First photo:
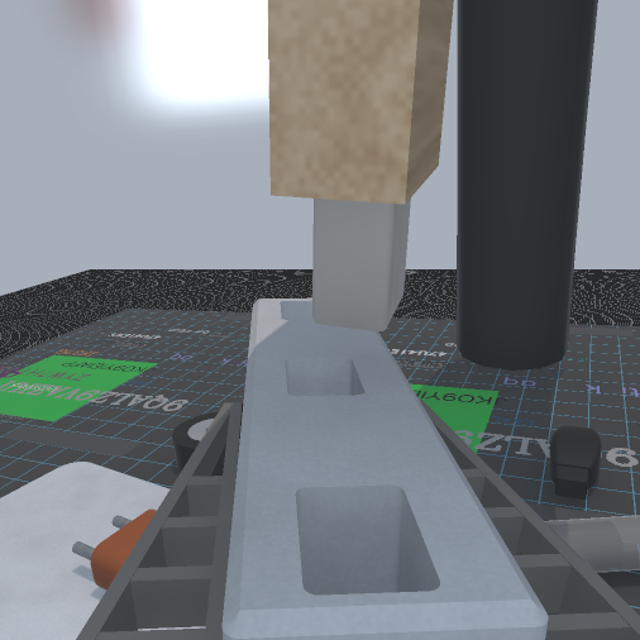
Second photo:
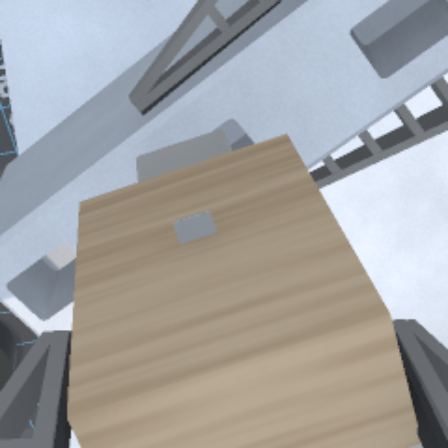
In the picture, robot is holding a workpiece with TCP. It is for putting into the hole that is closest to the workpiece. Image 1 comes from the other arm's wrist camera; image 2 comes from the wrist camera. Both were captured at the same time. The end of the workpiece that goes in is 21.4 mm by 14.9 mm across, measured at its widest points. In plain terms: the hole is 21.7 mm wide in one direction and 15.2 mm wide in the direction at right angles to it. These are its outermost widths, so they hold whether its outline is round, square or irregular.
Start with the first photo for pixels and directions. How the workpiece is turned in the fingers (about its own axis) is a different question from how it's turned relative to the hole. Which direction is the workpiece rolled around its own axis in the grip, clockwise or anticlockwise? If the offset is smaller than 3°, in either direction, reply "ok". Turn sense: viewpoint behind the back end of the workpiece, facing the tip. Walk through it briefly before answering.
Across its tip, its midline runs from [327, 305] to [393, 313]
Square in the fingers, that would run from [331, 302] to [390, 317]
So it's rolled about 17° anticlockwise
So: Anticlockwise

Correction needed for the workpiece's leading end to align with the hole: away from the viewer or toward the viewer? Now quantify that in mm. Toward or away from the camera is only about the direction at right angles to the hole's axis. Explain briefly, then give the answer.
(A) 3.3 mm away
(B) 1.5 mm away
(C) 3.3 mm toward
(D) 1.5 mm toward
The first photo: tip at [359, 309], hole at [322, 375]
The second photo: tip at [188, 170], hole at [216, 164]
Let g be the gap along the axis, d the offset away from the first photo's camera, and s the offset to the right in the first photo
s ≈ 7.6 mm
In the first photo it looks 13.7 mm out along the axis: 0.93 g + 0.36 d - 0.01 s = 13.7
In the second photo it looks -6.5 mm across the axis (right is positive): -0.88 d - 0.47 s = -6.5
Solving: g = 13.5 mm, d = 3.3 mm
So: C

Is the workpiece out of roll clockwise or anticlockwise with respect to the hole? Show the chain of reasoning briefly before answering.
Across its tip, its midline runs from [327, 305] to [393, 313]
Matched to the hole, that would run from [325, 310] to [393, 309]
So it's rolled about 21° clockwise
So: Clockwise

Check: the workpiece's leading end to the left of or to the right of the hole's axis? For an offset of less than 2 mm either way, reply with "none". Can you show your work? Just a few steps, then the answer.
Tip at [359, 309], hole at [322, 375]
Gap along the axis ≈ 13.5 mm
Pushed straight in, it lands at [358, 370]
Its miss has a component of 35.8 px to the right
Scale that way ≈ 4.73 px/mm
Offset = 35.8 / 4.73 = 7.6 mm
So: Right

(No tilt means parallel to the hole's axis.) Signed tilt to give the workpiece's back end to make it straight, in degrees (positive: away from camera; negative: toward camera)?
+6°

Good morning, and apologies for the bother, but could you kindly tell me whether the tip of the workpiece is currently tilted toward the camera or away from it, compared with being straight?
Away
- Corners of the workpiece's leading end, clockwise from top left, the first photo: [339, 290], [402, 297], [384, 332], [312, 323]
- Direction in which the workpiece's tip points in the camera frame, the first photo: [0.00, 0.91, 0.41]
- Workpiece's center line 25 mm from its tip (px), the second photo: [198, 212]
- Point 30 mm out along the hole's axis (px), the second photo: [219, 221]
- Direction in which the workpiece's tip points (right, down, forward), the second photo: [-0.12, -0.46, 0.88]
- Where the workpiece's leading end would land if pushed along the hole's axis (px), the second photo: [188, 147]
